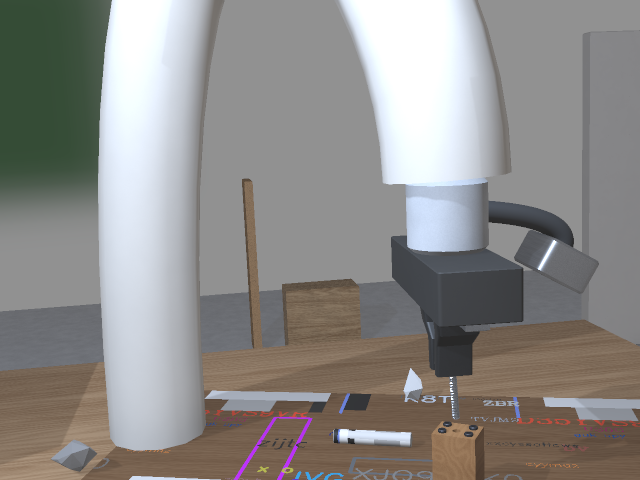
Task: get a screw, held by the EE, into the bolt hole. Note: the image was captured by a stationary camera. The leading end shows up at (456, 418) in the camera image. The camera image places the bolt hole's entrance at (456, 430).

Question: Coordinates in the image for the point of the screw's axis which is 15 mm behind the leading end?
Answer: (454, 396)

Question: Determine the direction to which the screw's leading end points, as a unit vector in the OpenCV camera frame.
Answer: [0.11, 0.97, 0.21]

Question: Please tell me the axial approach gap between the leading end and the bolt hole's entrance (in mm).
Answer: 8.7

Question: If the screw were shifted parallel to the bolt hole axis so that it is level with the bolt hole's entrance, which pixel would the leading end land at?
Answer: (456, 430)
